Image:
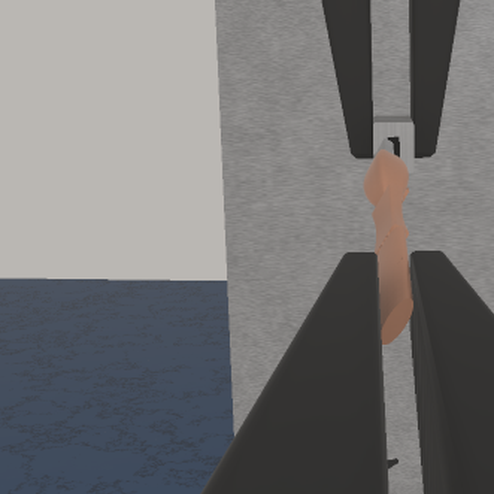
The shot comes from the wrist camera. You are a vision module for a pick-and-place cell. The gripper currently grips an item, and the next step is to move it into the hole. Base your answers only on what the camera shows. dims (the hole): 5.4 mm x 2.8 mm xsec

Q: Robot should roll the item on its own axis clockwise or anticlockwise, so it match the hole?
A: anticlockwise
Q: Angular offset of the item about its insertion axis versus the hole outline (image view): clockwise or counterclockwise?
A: clockwise
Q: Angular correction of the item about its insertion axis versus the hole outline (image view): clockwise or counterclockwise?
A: counterclockwise
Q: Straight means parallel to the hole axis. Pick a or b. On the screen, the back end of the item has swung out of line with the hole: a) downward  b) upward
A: a
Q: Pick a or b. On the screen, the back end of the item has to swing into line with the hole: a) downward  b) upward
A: b
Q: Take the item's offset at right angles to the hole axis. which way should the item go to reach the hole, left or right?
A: right
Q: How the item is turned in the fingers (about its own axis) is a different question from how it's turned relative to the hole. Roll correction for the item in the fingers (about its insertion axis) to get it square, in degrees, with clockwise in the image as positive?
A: -29.3°
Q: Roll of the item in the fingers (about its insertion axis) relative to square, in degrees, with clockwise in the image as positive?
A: 29.3°
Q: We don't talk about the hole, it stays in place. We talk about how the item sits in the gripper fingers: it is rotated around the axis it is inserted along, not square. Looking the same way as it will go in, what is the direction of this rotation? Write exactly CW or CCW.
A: CW
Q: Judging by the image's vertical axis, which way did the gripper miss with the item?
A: Up
